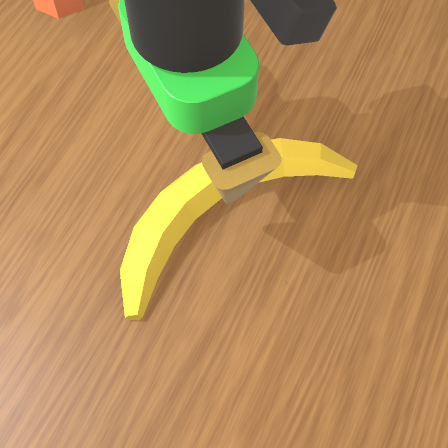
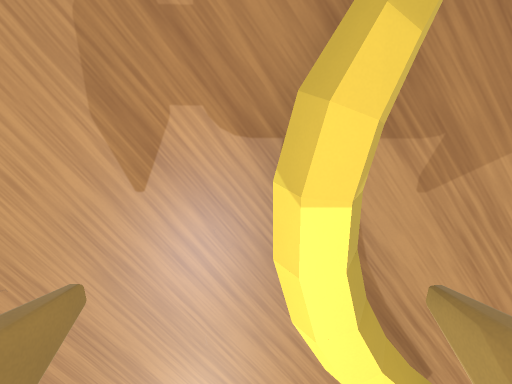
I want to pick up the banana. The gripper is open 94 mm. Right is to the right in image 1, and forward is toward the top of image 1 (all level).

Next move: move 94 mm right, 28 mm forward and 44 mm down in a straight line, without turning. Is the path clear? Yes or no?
No
